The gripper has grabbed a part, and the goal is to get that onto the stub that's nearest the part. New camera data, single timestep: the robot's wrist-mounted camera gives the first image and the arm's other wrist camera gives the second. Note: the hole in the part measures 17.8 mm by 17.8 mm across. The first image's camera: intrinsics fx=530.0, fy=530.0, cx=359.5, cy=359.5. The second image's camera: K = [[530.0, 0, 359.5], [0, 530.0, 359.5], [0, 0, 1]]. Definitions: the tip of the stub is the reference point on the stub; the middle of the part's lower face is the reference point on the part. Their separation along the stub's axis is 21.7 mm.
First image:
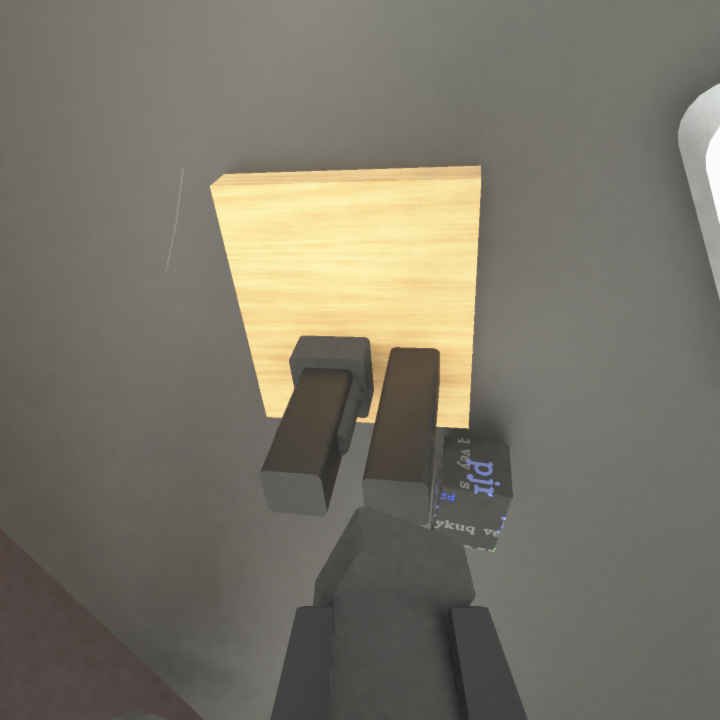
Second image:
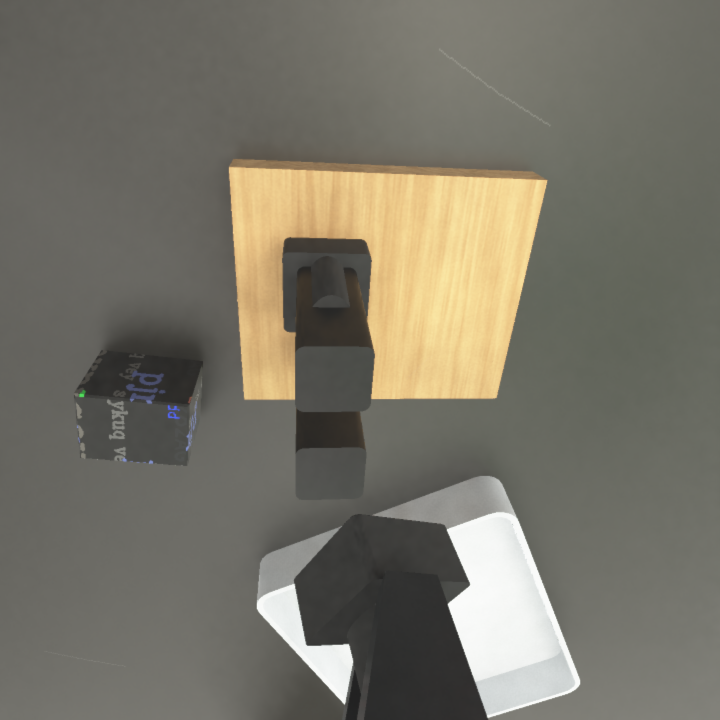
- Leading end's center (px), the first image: (387, 563)
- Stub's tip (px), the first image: (395, 502)
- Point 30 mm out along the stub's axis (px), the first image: (379, 618)
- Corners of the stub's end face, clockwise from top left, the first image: (361, 478), (428, 483), (429, 526), (366, 520)
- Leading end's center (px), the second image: (369, 552)
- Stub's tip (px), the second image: (330, 474)
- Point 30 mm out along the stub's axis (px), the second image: (337, 585)
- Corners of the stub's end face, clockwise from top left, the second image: (295, 448), (367, 447), (362, 498), (295, 500)
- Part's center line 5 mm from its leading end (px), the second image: (377, 575)
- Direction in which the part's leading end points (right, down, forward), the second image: [-0.27, -0.66, 0.70]
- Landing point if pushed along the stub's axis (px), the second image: (360, 477)
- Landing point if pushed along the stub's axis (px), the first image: (399, 483)
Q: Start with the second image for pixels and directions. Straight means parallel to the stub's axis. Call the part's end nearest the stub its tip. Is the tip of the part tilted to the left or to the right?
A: The tip is tilted to the left.
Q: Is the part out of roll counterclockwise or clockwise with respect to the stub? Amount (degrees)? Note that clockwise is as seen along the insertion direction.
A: Clockwise, 28 degrees
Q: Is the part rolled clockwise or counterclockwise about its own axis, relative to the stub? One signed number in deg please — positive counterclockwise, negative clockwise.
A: -28
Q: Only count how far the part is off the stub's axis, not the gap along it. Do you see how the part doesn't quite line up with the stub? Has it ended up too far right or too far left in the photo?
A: It's ended up too far right.
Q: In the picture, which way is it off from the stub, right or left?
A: right
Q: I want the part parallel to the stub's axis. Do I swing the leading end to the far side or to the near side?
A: Far side
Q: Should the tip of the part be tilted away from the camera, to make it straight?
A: Yes
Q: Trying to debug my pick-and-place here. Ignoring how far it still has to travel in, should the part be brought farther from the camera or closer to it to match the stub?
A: Closer
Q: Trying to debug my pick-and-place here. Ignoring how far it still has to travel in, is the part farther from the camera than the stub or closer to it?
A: Farther
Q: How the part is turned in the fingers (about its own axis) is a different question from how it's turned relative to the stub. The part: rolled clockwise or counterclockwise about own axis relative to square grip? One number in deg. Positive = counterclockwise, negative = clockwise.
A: -24
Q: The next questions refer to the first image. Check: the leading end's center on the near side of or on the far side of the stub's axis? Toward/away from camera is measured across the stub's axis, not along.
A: Near side
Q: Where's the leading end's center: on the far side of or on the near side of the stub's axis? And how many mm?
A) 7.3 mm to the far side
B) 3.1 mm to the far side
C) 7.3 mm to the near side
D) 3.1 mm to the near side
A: C
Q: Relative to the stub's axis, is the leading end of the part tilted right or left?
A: Left
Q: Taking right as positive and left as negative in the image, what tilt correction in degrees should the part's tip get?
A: 9°
